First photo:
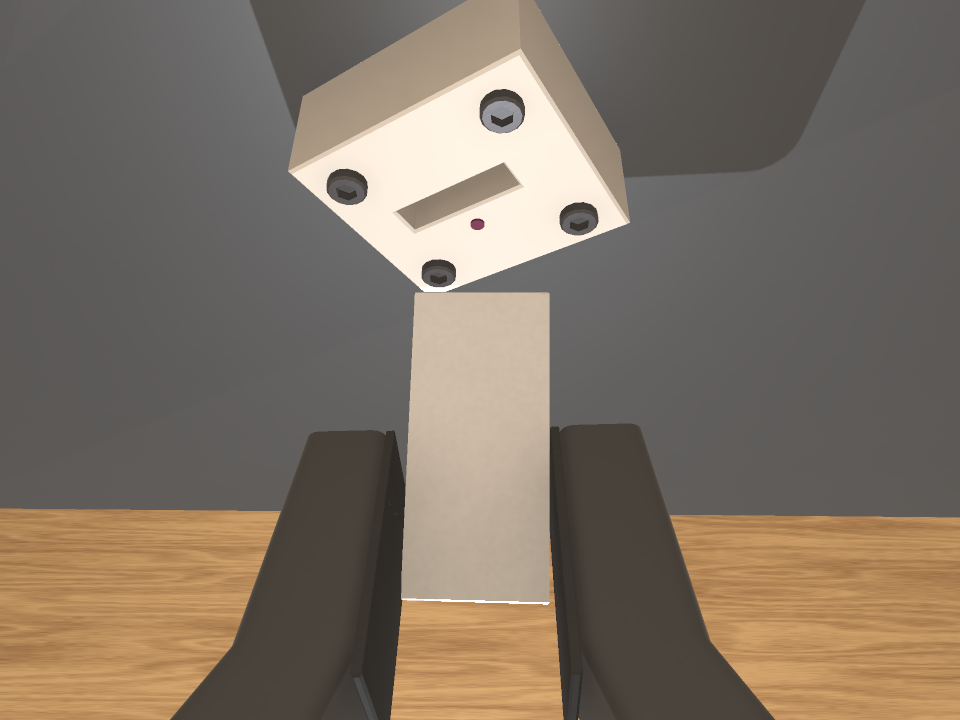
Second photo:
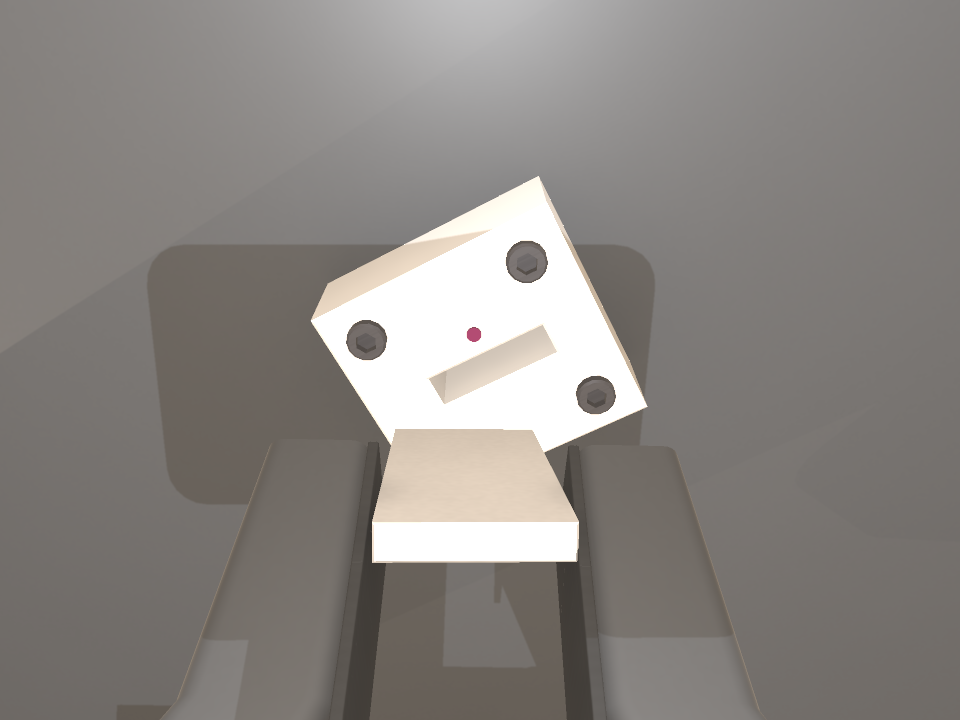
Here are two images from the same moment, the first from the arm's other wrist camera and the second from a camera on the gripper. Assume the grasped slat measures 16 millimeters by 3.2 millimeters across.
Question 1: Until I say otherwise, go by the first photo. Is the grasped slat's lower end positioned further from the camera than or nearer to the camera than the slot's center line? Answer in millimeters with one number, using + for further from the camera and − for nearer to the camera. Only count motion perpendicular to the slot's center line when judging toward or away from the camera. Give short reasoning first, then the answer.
The first photo: tip at (482,295), slot at (456,200)
The second photo: tip at (463,442), slot at (492,366)
Let g be the gap along the axis, d the offset away from the first photo's camera, and s the offset to the right in the first photo
s ≈ 3.5 mm
In the first photo it looks 11.2 mm out along the axis: 0.72 g + 0.69 d - 0.02 s = 11.2
In the second photo it looks 8.7 mm out along the axis: 0.42 g - 0.9 d - 0.12 s = 8.7
Solving: g = 17.5 mm, d = -2.0 mm
Answer: -2.0
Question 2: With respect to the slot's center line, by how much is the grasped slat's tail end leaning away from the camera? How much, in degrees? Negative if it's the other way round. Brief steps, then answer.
If it were straight, the grasped slat would be seen about 54° from end-on
It's seen about 71° from end-on
Its tail end leans 71 - 54 = 17° further from the camera, so its tip points nearer to the camera
Answer: 17
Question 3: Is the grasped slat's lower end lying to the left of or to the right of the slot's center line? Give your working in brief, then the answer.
Tip at (482,295), slot at (456,200)
Gap along the axis ≈ 17.4 mm
Pushed straight in, it lands at (482,190)
Its miss has a component of 26.0 px to the right
Scale that way ≈ 7.43 px/mm
Offset = 26.0 / 7.43 = 3.5 mm
Answer: Right
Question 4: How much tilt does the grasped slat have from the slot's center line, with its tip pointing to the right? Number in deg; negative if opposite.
1
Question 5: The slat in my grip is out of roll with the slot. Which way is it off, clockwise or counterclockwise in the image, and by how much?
Clockwise, by 28°.
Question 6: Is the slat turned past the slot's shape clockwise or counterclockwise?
clockwise
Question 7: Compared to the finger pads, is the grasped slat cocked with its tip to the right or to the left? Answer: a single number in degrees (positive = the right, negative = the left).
2
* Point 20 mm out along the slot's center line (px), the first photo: (453,322)
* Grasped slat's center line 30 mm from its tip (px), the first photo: (476,553)
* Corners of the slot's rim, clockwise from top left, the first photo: (395,213), (503,164), (520,186), (414,231)
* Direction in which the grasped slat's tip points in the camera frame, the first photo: [0.02, -0.97, 0.24]
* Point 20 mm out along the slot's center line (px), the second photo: (495,441)
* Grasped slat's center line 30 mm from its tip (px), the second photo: (473,522)
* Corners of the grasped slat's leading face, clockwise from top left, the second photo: (395,428), (532,428), (531,455), (395,455)
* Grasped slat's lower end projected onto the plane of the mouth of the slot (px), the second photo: (465,377)
